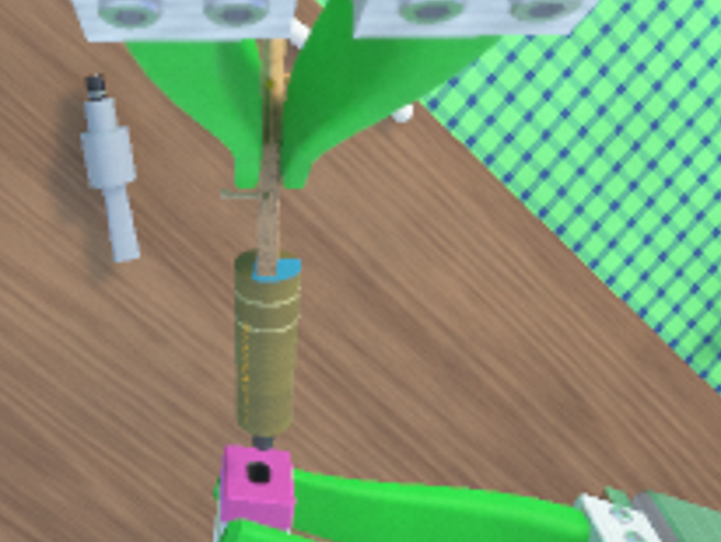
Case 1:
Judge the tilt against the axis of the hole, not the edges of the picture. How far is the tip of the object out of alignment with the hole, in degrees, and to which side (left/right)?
5.1 degrees, right
